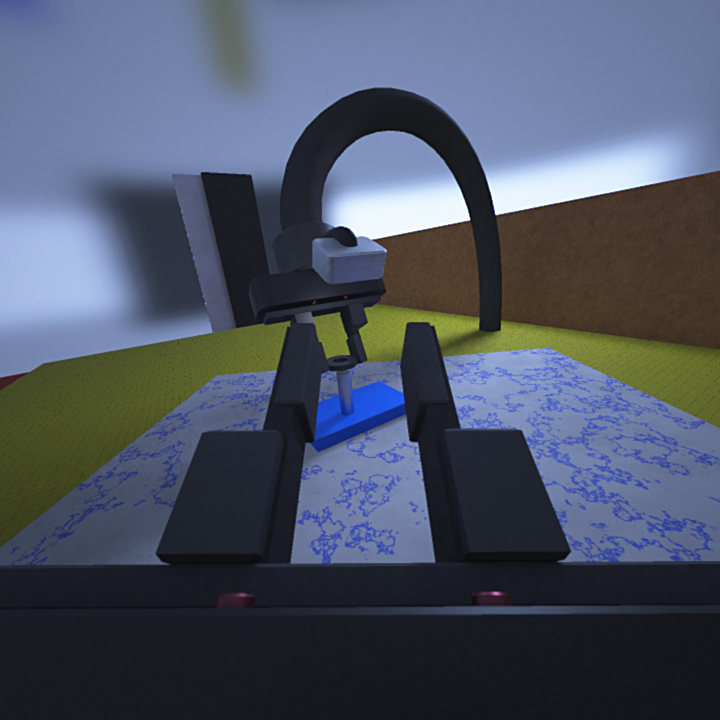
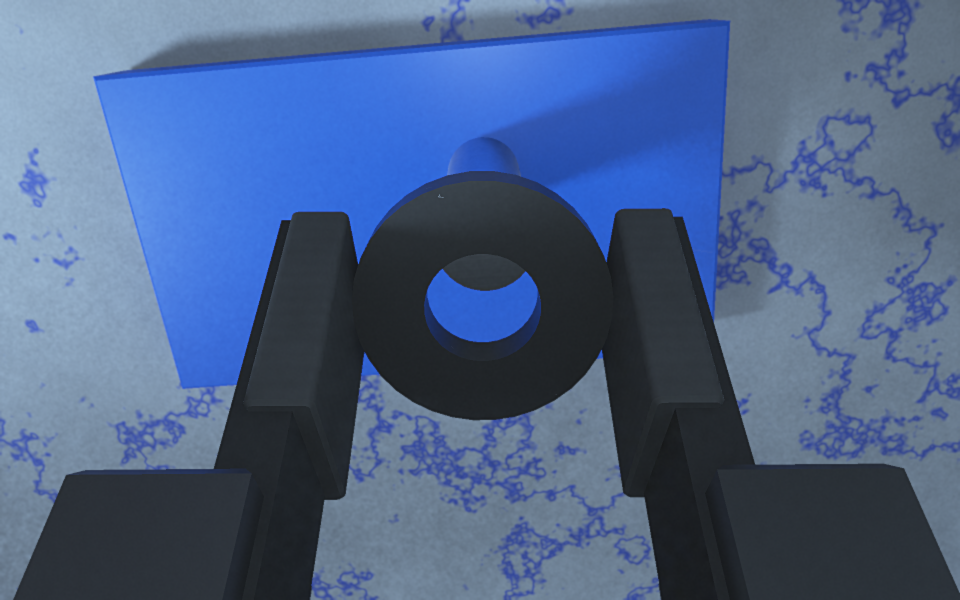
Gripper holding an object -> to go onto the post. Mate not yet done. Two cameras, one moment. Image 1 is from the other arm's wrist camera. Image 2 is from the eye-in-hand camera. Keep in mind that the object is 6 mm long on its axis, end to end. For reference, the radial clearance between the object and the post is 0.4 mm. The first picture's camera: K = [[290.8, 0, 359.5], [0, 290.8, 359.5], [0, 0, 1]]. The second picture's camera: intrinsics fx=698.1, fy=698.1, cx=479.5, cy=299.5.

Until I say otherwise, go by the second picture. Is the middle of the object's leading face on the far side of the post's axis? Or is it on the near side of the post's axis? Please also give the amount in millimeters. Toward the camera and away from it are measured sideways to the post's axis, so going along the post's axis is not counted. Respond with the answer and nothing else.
4.9 mm to the far side
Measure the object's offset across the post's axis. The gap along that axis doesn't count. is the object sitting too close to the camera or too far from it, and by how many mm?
too far from the camera, 4.9 mm
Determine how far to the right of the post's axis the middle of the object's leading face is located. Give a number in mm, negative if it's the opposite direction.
-0.5
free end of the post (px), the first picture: (343, 372)
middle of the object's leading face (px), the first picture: (340, 365)
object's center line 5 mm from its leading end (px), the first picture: (340, 360)
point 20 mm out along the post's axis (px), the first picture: (341, 354)
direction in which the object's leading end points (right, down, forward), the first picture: [0.09, 0.94, 0.32]
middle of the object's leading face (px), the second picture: (482, 292)
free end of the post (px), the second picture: (485, 244)
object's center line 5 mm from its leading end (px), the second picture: (482, 306)
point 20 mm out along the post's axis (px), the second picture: (486, 297)
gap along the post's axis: 6.5 mm
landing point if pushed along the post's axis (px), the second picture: (482, 275)
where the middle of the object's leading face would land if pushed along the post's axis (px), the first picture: (341, 371)
